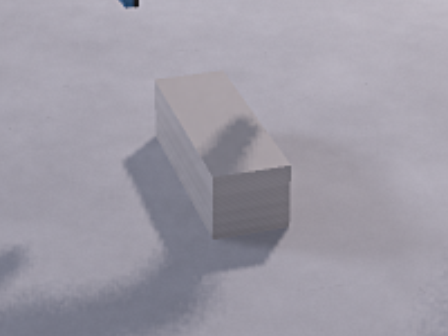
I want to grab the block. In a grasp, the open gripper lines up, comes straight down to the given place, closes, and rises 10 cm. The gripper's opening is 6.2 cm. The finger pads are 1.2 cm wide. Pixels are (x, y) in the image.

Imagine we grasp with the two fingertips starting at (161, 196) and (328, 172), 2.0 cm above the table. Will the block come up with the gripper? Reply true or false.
true
